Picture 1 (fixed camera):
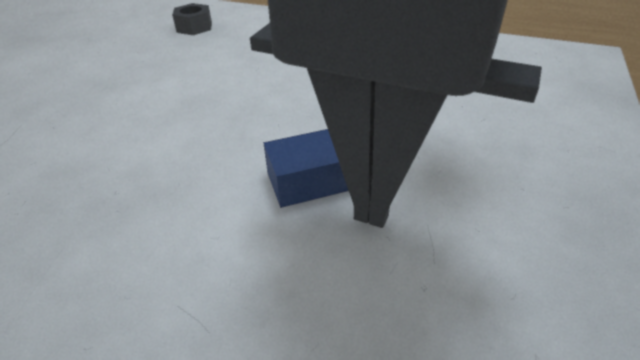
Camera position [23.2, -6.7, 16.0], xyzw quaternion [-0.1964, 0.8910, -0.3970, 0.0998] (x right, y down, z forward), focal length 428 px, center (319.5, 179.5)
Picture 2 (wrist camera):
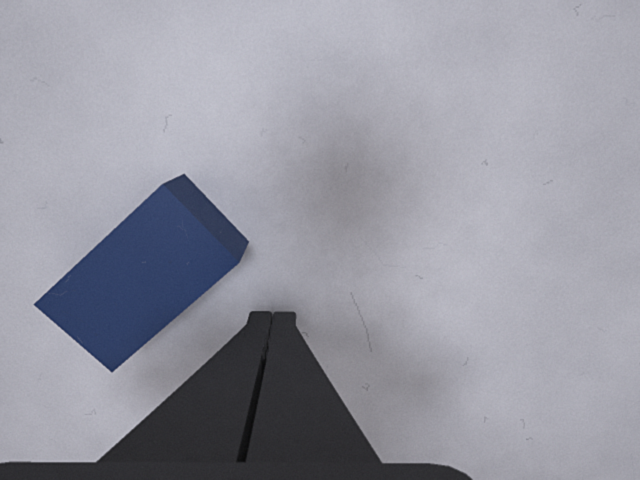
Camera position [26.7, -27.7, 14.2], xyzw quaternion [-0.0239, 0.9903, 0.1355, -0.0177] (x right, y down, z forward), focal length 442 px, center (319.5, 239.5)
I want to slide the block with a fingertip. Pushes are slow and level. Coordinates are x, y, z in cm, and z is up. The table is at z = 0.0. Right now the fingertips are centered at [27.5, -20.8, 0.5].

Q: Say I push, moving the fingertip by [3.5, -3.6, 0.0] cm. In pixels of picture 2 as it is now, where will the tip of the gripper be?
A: [162, 215]

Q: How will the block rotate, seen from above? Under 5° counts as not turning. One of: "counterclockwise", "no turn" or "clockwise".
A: counterclockwise
